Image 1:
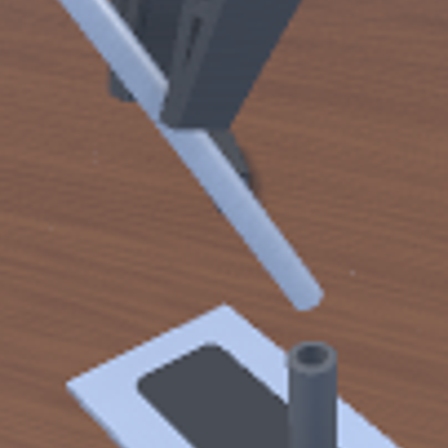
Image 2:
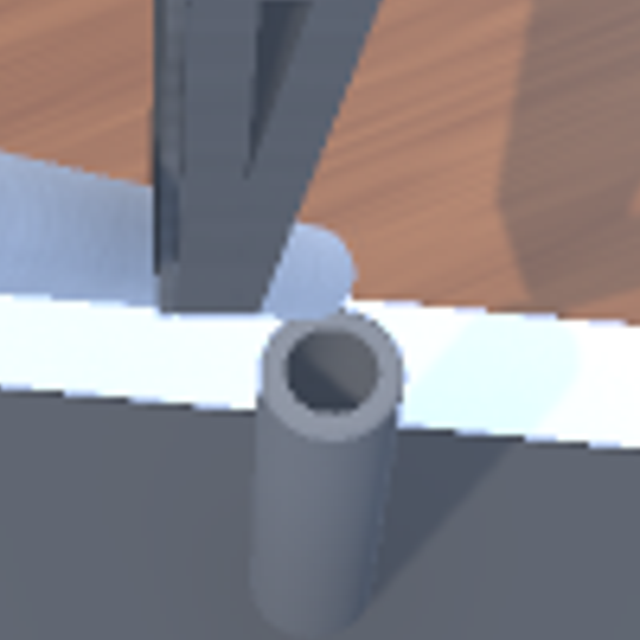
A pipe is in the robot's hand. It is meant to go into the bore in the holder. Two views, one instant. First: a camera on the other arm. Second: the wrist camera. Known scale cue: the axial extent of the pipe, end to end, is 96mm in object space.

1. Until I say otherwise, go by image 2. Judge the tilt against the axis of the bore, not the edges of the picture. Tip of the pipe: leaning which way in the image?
Right

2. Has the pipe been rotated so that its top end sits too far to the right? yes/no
no

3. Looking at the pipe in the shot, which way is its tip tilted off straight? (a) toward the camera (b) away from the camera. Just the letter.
b

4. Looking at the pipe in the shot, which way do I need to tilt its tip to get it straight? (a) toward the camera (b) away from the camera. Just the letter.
a

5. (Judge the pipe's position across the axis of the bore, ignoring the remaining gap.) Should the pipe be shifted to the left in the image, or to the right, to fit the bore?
It should be shifted to the right.

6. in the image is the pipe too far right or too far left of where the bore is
too far left

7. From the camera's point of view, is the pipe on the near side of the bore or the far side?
The far side.

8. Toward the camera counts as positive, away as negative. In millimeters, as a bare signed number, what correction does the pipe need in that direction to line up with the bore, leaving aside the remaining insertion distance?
1

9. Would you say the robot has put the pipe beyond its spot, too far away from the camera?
Yes
